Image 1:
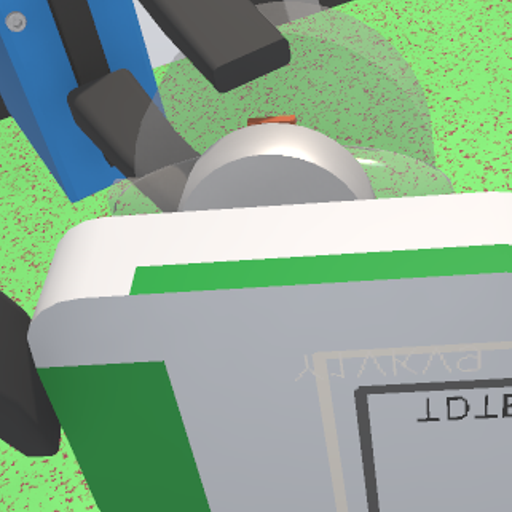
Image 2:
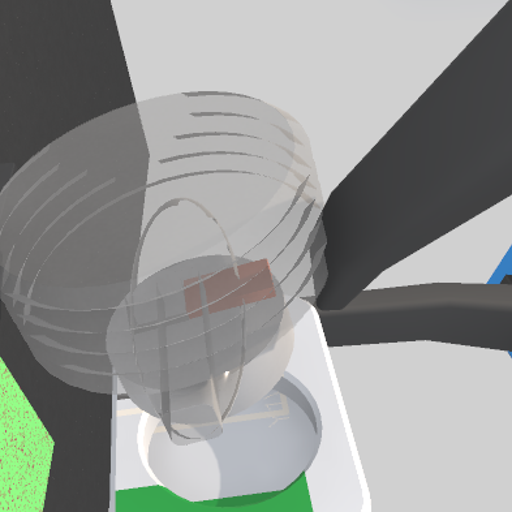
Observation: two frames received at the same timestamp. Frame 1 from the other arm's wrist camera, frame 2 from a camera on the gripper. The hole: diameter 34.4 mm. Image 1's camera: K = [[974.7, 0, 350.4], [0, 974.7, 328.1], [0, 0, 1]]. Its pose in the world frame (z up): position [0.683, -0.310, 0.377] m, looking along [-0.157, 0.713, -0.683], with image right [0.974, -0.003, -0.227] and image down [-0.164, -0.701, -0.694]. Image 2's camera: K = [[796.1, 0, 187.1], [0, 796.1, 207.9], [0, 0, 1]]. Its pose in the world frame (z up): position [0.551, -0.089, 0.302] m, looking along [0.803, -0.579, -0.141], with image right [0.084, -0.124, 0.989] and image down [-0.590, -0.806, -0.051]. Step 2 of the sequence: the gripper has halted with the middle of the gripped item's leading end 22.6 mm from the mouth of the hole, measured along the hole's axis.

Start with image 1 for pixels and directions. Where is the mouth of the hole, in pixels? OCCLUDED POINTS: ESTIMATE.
(279, 337)
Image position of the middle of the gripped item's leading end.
(275, 243)
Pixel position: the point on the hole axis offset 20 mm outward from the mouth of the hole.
(287, 245)
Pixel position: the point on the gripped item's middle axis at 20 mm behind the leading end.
(285, 185)
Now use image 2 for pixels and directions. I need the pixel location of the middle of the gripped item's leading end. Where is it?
(208, 354)
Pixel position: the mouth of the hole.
(228, 426)
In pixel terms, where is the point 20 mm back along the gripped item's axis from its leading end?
(175, 272)
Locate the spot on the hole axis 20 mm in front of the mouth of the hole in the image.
(217, 355)
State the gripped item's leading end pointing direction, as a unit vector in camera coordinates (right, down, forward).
[0.29, 0.78, 0.56]
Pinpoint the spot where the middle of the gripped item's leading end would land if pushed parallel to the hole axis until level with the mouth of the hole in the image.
(222, 436)
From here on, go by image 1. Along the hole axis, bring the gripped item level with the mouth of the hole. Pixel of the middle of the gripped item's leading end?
(265, 345)
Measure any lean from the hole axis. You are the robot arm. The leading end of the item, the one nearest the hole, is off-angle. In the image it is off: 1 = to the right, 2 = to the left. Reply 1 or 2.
2
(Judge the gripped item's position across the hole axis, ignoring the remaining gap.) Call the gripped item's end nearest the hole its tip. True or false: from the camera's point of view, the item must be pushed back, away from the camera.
False
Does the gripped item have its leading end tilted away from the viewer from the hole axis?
No
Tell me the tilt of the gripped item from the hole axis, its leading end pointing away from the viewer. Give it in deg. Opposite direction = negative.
-9
